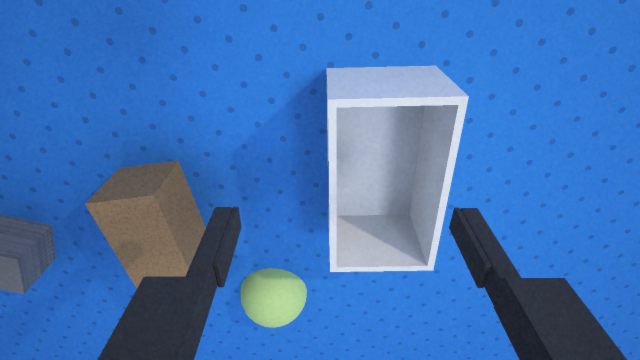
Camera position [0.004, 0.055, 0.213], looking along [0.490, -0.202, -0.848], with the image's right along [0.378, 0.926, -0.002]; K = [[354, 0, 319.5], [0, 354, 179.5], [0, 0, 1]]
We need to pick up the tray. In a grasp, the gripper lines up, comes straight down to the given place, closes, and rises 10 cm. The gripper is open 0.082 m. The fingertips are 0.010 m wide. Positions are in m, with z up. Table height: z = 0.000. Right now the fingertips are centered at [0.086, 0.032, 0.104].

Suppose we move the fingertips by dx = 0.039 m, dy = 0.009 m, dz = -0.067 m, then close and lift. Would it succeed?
Yes

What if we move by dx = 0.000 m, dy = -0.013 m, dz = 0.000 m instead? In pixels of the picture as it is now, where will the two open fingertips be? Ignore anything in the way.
[211, 226] and [417, 227]

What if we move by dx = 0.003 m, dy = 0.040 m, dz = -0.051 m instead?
[335, 133] and [501, 134]

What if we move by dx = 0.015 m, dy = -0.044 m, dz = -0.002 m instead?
[169, 270] and [356, 270]

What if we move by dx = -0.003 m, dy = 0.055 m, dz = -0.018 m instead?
[368, 141] and [574, 142]
